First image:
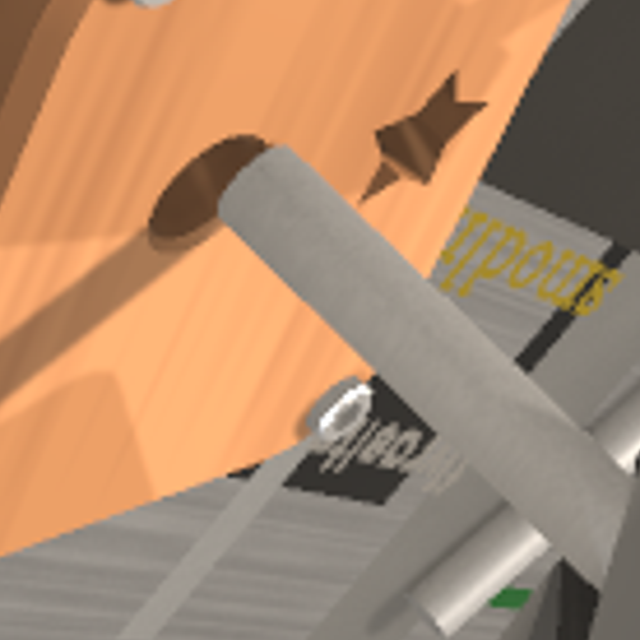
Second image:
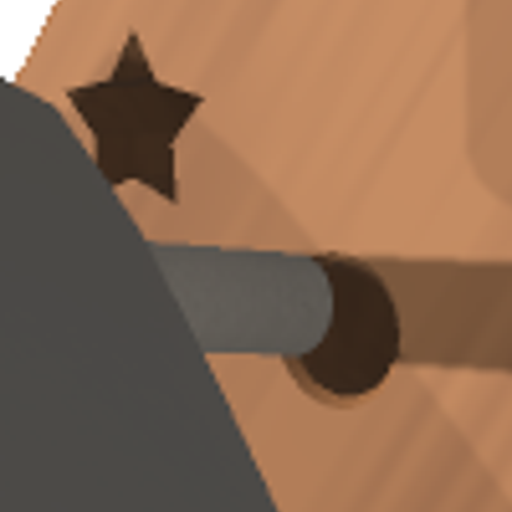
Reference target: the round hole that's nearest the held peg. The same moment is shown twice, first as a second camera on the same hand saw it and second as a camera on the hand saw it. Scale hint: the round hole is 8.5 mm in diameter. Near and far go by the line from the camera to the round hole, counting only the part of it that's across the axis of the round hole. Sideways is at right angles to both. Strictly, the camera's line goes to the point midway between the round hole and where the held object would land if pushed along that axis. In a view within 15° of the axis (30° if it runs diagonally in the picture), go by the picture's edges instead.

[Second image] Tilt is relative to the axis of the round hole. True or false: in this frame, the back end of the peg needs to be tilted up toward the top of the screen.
False

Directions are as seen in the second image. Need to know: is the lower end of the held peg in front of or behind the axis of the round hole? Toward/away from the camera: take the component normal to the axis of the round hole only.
Behind
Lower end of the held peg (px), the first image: [254, 182]
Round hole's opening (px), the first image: [208, 194]
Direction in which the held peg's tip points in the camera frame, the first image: [-0.72, -0.65, 0.25]
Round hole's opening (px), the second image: [337, 330]
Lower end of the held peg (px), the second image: [292, 304]
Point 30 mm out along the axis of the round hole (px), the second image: [15, 380]
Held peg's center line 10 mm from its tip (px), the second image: [188, 297]
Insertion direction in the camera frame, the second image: [0.68, 0.03, 0.74]
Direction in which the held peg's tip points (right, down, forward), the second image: [0.70, 0.15, 0.70]
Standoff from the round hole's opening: 0.6 mm
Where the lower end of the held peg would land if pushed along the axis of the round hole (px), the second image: [298, 303]
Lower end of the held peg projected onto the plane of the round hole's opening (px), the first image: [249, 177]
